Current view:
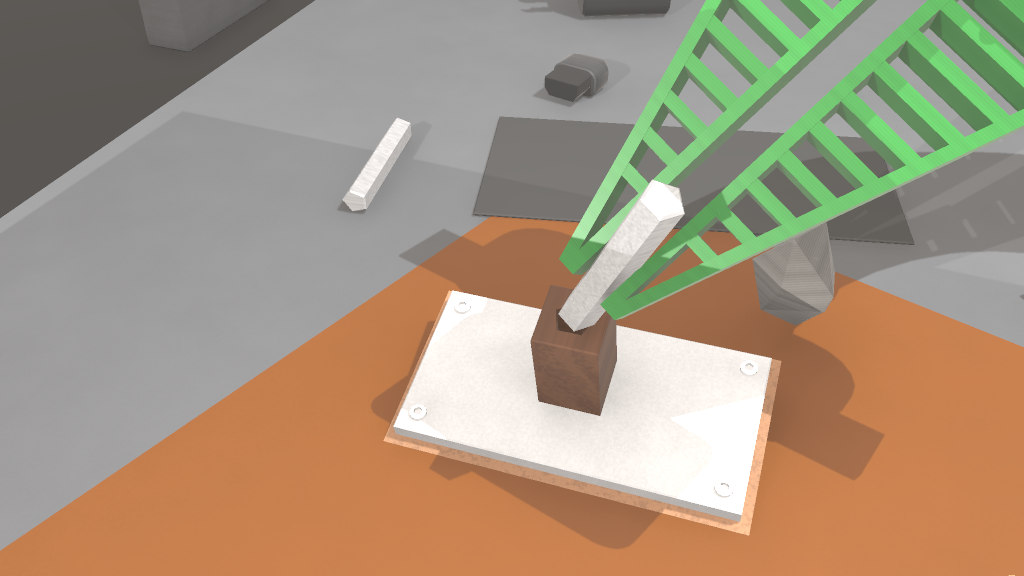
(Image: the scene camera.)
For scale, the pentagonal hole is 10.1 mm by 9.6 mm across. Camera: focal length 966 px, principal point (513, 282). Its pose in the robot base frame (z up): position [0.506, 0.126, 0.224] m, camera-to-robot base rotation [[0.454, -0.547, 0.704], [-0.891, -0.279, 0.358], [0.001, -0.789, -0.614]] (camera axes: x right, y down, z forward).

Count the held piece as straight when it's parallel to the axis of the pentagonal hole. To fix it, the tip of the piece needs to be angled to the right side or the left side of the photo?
It needs to be angled to the right side.

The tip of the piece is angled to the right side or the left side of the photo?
It is angled to the left side.

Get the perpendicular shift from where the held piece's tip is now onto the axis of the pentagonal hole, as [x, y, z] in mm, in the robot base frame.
[-0.2, 0.7, 0.0]

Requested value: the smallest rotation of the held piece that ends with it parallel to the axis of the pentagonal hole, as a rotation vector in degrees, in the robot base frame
[-21, 1, -6]

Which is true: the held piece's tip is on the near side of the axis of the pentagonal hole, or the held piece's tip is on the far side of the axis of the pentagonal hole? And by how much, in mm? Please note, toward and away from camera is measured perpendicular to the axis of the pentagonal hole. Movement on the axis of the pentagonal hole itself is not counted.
near side, 0.2 mm

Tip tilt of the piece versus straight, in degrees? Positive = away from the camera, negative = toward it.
+11.0°

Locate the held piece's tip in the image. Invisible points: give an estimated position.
(576, 314)

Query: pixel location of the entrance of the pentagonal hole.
(573, 318)

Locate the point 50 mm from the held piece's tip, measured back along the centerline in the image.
(650, 217)

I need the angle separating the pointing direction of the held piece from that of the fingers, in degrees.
51.2°

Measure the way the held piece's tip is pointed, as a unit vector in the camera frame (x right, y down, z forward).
[-0.25, 0.43, 0.87]

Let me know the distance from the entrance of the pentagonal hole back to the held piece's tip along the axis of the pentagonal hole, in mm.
1.8 mm

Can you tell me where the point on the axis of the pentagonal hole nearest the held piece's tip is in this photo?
(573, 314)

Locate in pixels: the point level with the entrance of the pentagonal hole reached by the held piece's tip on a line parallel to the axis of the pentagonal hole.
(576, 318)
